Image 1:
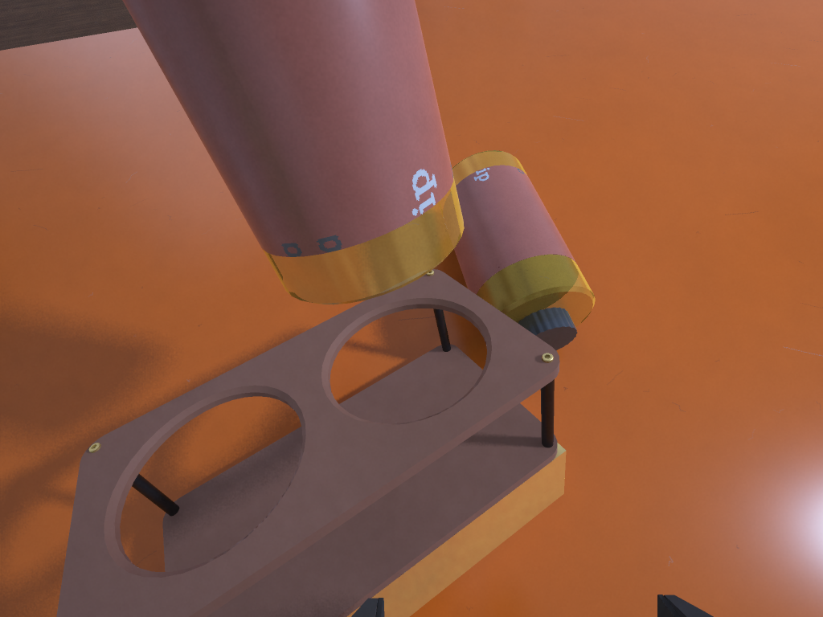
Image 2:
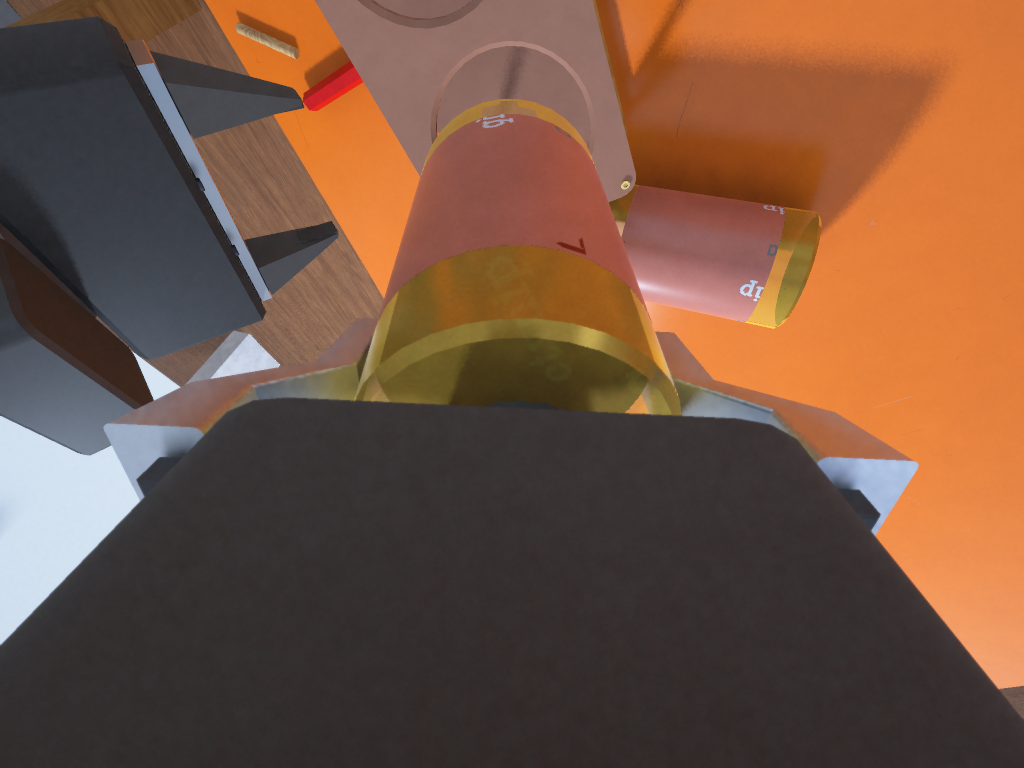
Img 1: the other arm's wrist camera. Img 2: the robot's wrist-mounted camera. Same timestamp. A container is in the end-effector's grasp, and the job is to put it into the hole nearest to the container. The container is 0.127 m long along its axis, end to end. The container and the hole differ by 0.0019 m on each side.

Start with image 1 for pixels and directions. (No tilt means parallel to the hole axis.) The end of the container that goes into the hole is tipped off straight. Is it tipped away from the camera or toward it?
toward
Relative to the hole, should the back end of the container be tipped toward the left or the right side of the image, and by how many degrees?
Toward the right side, 3.2 degrees
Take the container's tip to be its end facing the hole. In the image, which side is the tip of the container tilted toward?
Right
